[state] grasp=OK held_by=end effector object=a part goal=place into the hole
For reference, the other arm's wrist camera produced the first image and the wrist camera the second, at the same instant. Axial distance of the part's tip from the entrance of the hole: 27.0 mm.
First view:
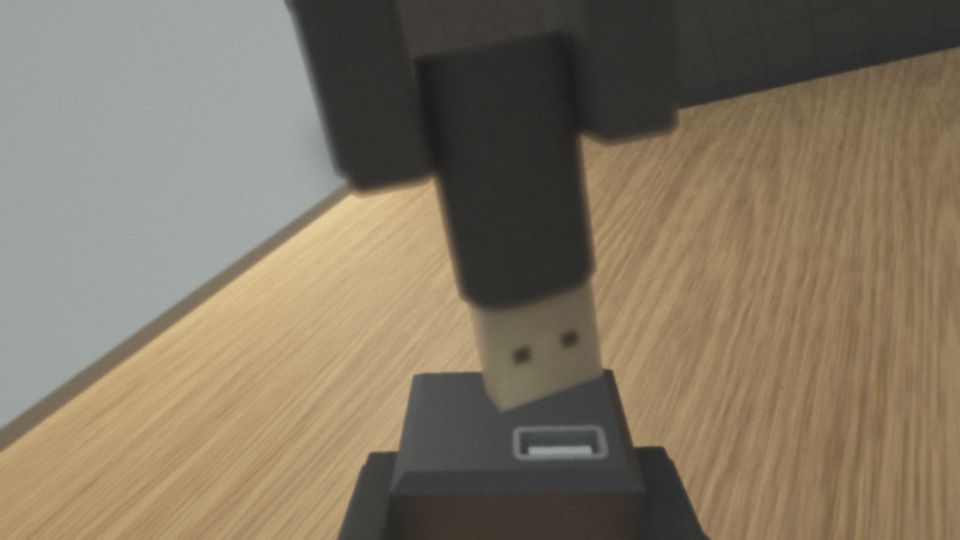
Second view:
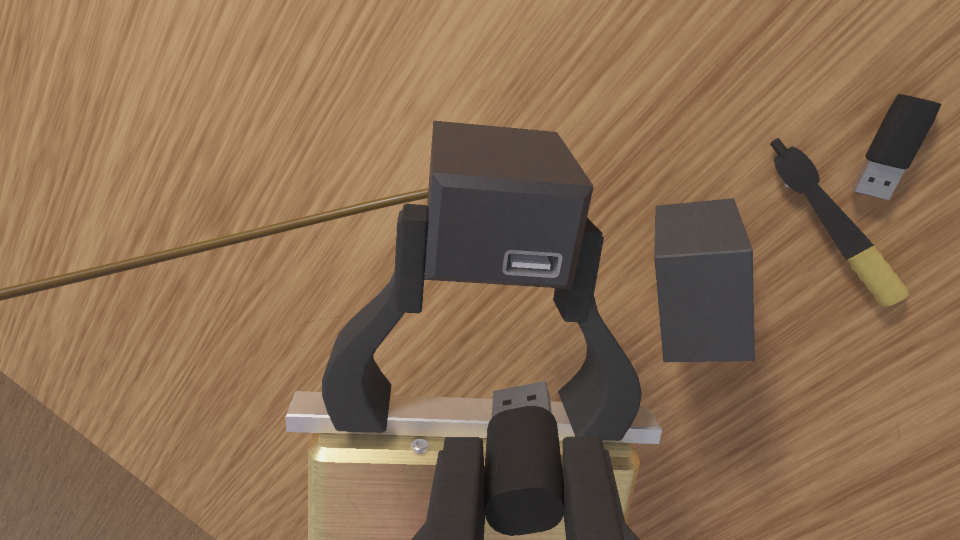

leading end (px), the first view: [544, 384]
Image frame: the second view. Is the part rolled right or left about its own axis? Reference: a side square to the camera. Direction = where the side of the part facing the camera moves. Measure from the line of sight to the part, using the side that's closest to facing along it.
left
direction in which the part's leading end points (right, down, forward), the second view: [0.05, -0.36, 0.93]
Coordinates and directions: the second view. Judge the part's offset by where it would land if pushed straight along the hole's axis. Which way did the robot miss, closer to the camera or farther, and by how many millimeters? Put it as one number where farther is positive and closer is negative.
+16.1 mm
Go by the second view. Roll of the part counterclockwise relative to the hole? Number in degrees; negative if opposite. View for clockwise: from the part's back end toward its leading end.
21
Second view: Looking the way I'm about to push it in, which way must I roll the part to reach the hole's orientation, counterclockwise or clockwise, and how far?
Clockwise, 21°.
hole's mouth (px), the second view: [532, 264]
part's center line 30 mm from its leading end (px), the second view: [523, 491]
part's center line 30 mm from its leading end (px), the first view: [497, 100]
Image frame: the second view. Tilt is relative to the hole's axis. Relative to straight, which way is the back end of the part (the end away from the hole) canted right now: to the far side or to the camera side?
Camera side
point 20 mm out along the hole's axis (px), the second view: [545, 307]
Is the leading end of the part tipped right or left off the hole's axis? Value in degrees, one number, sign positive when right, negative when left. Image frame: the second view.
5
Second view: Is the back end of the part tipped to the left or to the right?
left
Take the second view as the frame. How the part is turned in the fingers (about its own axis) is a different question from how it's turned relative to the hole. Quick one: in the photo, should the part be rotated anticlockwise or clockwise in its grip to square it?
It should be rotated clockwise in its grip.
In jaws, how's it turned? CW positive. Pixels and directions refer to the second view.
-12°
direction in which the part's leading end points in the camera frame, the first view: [0.18, 0.91, 0.37]
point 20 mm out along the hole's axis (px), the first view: [561, 337]
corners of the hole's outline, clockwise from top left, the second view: [508, 253], [559, 256], [555, 274], [505, 271]
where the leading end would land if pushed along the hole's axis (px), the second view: [508, 325]
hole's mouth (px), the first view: [559, 442]
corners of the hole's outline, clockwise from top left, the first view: [518, 431], [597, 429], [602, 453], [519, 455]
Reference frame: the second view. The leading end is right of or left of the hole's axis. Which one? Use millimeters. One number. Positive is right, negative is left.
-9.6
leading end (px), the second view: [521, 393]
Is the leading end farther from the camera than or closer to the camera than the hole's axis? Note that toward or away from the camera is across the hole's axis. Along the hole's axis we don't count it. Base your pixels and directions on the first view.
closer
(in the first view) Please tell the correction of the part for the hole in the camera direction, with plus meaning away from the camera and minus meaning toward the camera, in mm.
+18.6 mm
